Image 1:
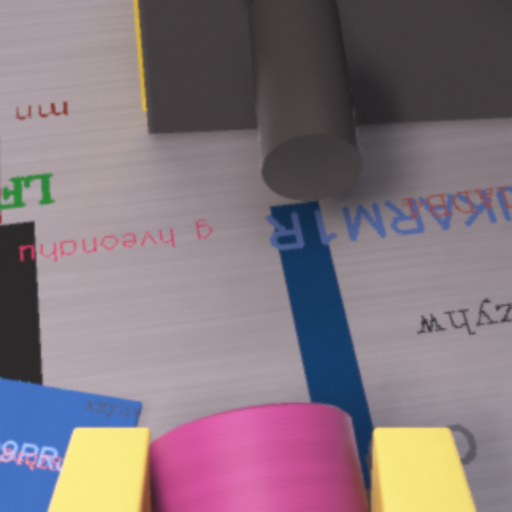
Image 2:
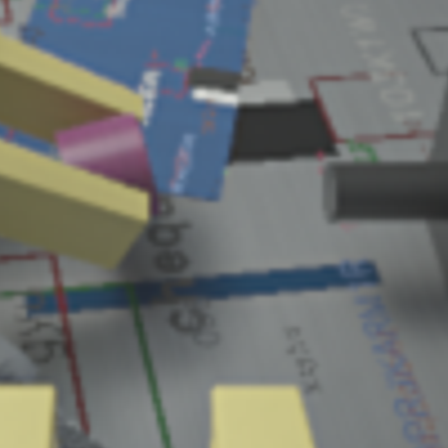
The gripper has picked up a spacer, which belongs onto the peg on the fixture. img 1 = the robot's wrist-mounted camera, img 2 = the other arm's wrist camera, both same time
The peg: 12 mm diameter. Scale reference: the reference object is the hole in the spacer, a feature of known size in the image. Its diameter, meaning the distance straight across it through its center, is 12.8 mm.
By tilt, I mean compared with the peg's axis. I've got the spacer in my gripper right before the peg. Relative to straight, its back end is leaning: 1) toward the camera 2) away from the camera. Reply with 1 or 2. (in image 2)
2
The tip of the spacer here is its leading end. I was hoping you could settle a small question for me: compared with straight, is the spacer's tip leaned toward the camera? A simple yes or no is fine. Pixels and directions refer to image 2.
Yes
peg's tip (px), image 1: [312, 168]
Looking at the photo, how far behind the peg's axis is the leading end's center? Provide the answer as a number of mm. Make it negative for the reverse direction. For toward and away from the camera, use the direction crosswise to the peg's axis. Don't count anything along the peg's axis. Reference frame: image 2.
7.2
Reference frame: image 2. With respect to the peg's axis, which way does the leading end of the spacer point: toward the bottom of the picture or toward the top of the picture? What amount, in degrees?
up, 15 degrees
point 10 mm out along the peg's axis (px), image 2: [278, 192]
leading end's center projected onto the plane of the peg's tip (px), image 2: [319, 160]
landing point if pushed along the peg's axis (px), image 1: [230, 174]
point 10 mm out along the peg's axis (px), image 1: [320, 235]
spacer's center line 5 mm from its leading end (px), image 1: [256, 486]
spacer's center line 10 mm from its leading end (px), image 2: [100, 175]
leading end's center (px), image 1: [248, 436]
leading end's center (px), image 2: [148, 162]
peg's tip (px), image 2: [328, 192]
